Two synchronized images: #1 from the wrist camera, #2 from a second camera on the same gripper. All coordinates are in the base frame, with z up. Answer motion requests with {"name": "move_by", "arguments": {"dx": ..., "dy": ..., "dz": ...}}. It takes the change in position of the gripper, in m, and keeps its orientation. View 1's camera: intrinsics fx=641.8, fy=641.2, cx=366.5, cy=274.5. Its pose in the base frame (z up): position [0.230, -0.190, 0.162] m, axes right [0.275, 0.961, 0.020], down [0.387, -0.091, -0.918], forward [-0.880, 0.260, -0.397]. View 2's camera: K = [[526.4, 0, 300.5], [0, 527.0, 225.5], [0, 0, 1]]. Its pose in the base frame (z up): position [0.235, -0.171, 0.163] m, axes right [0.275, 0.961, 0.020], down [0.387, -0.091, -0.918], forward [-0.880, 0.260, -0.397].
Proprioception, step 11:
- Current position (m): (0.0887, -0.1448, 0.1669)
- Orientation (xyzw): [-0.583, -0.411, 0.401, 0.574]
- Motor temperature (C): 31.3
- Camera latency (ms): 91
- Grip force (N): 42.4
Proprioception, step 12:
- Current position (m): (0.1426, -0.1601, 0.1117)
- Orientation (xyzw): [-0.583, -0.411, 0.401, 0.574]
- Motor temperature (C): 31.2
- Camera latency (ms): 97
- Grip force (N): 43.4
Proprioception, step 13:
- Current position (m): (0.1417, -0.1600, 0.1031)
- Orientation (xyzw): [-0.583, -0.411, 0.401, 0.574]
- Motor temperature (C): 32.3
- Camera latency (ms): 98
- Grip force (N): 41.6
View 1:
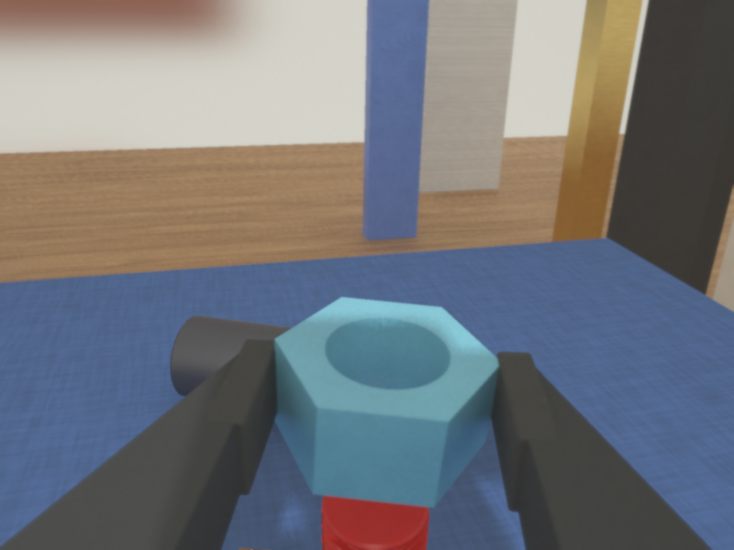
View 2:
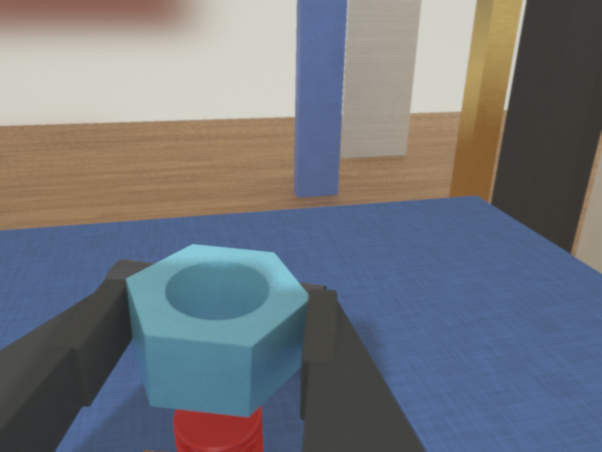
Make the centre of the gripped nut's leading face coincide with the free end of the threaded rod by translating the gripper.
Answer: {"name": "move_by", "arguments": {"dx": 0.0019, "dy": -0.0009, "dz": -0.0138}}

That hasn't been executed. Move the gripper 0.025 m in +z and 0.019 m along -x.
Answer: {"name": "move_by", "arguments": {"dx": -0.0190, "dy": 0.0000, "dz": 0.0250}}
